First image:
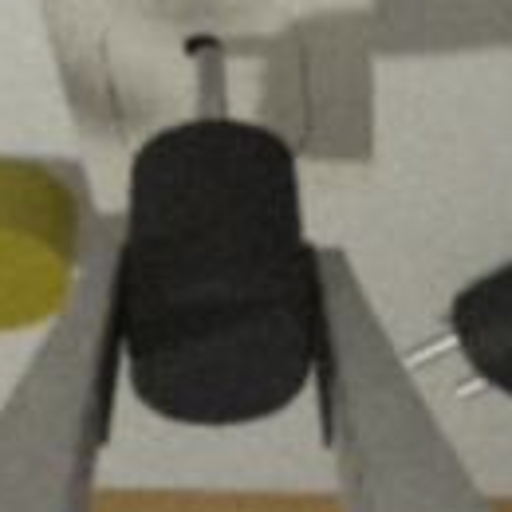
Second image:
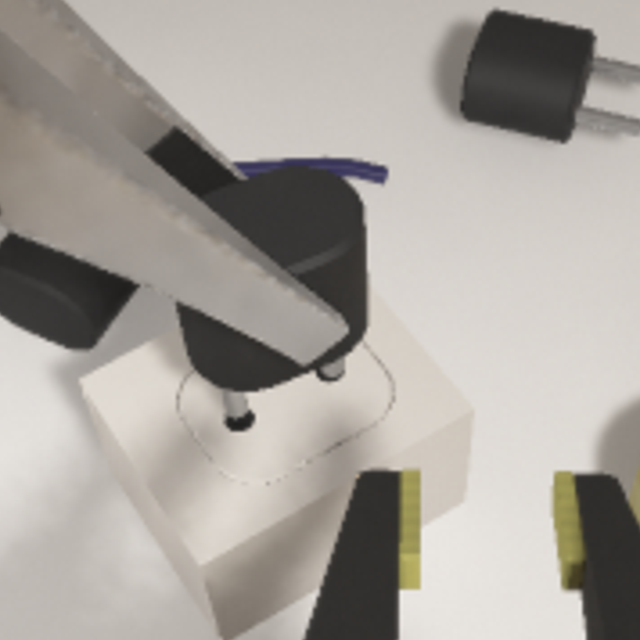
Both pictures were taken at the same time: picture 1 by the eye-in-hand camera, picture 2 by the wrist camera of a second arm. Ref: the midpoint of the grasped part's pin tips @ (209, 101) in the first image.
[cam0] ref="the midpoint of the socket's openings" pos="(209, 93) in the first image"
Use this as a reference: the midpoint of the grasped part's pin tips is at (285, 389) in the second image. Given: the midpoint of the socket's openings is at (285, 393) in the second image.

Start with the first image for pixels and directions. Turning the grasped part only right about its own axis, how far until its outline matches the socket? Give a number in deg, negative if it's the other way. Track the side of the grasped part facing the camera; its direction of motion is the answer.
-6.4
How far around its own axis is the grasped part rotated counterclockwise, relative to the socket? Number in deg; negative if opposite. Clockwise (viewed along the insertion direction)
-6.4
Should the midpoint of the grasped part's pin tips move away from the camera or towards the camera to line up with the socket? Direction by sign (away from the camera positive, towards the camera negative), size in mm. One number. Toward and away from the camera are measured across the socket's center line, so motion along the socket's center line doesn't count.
-0.1
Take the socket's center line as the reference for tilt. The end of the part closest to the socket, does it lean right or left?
It leans left.
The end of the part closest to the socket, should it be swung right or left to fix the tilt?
It should be swung right.
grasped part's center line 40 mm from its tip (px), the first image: (219, 342)
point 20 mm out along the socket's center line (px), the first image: (208, 200)
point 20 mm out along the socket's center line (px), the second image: (277, 327)
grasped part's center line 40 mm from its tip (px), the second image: (265, 236)
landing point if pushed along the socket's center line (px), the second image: (285, 393)
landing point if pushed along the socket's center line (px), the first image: (209, 93)
